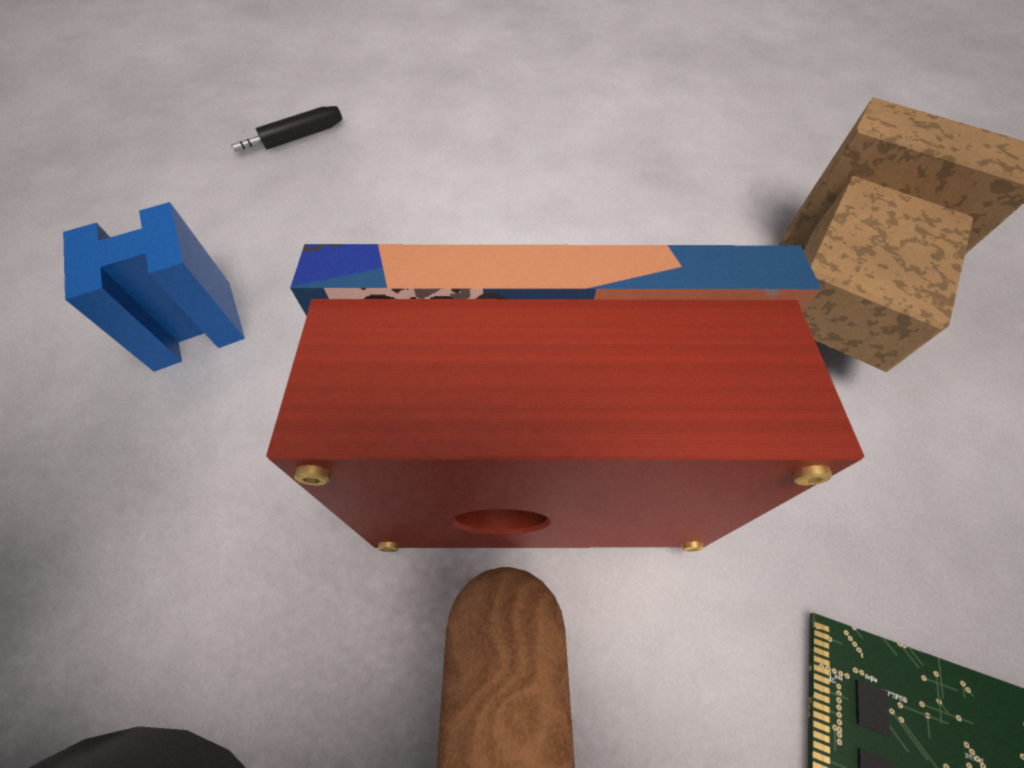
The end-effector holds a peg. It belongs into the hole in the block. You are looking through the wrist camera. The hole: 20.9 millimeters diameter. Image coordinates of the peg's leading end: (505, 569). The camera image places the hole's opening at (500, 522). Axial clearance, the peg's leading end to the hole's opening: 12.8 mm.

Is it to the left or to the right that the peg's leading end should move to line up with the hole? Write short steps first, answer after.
Tip at (505, 569), hole at (500, 522)
Gap along the axis ≈ 12.8 mm
Pushed straight in, it lands at (505, 499)
Its miss has a component of 4.7 px to the right
Scale that way ≈ 4.75 px/mm
Offset = 4.7 / 4.75 = 1.0 mm
Final answer: left

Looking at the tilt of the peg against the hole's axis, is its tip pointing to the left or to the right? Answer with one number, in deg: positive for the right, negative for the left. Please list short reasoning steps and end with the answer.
Tip at (505, 569)
20 mm back along its center line: (505, 707)
If it were straight, that would be at (505, 707)
The difference has a component of 0.2 px to the right
At about 6.48 px/mm, that's 0.2 / 6.48 = 0.0 mm
Its tail end leans asin(0.0 / 20) = 0° that way
Final answer: 0

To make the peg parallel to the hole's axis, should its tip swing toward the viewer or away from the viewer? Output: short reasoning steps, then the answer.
If it were straight, the peg would be seen about 81° from end-on
It's seen about 75° from end-on
Its tail end leans 81 - 75 = 6° toward the viewer, so its tip points away from the viewer
Final answer: toward

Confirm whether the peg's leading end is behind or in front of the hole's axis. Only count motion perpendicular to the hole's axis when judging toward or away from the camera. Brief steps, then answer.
Tip at (505, 569), hole at (500, 522)
Gap along the axis ≈ 12.8 mm
Pushed straight in, it lands at (505, 499)
Its miss has a component of 23.7 px toward the viewer
Scale that way ≈ 1.29 px/mm
Offset = 23.7 / 1.29 = 18.4 mm
Final answer: in front

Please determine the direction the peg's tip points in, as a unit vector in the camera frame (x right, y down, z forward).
[0.00, -0.80, 0.61]

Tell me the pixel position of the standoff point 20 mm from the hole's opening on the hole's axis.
(500, 622)

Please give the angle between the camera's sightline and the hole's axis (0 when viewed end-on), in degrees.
76 degrees

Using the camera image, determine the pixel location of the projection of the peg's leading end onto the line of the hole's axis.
(500, 584)
